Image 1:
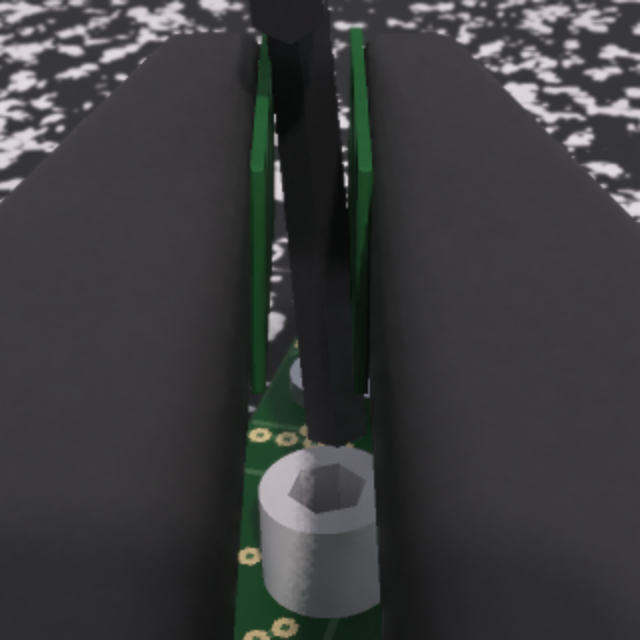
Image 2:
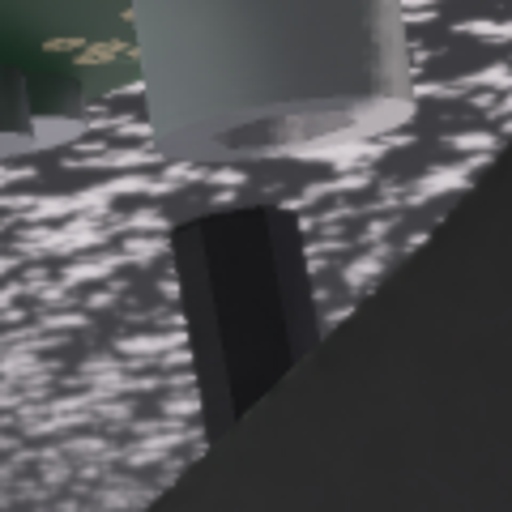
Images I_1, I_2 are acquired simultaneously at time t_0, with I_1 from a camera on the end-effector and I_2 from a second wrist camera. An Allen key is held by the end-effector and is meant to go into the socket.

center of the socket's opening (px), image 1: (327, 488)
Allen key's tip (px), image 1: (337, 430)
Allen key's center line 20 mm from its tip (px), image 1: (313, 184)
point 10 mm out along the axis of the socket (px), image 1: (322, 368)
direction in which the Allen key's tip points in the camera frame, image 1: [0.08, 0.96, 0.26]
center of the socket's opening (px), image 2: (284, 130)
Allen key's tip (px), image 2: (232, 216)
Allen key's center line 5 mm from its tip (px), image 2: (255, 346)
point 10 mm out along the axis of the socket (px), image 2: (323, 396)
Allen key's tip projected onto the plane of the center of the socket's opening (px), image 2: (222, 152)
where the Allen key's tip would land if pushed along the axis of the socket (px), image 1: (338, 458)

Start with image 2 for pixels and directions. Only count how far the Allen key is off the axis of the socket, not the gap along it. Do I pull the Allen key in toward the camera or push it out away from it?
Pull it in toward the camera, 2.5 mm.

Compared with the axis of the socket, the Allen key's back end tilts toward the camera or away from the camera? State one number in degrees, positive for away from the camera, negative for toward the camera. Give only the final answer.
3

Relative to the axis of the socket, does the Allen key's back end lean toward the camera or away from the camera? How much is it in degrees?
3° away

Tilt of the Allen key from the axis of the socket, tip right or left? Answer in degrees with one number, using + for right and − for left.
-2

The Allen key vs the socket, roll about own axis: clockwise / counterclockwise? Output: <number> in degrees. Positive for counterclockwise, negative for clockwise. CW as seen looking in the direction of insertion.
16
